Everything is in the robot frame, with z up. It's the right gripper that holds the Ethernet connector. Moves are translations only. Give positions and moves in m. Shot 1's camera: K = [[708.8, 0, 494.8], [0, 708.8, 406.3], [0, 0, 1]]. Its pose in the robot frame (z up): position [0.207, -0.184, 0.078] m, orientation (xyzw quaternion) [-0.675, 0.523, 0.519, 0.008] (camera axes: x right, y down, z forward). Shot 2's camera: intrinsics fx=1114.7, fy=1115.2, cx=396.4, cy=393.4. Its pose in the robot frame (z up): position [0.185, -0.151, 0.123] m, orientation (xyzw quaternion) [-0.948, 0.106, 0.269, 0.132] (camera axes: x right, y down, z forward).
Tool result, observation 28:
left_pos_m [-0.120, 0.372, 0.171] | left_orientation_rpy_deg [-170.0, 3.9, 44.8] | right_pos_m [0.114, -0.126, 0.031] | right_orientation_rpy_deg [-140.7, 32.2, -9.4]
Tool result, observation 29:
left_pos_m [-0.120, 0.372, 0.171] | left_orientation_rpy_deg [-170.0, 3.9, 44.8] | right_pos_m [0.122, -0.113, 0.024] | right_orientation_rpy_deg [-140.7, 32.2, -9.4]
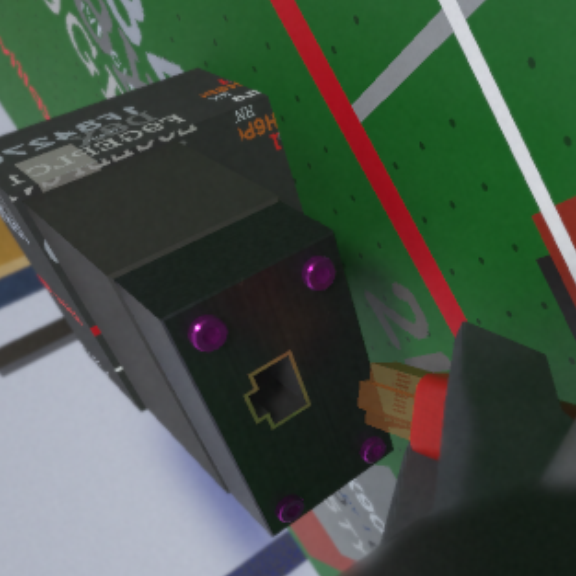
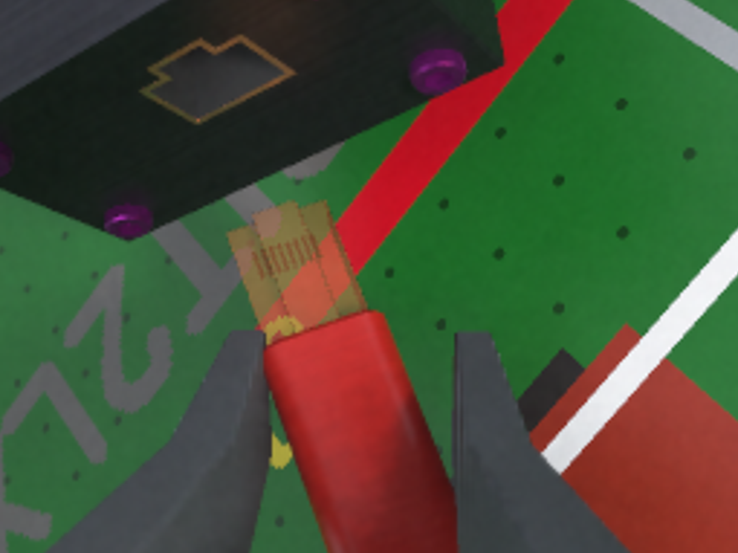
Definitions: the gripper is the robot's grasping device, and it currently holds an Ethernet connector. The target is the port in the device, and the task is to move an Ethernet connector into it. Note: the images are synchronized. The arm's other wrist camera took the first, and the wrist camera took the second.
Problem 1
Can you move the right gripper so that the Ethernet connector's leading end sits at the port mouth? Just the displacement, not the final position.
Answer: [0.005, 0.010, 0.014]
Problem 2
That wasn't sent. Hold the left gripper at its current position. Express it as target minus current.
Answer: [0.000, 0.000, 0.000]
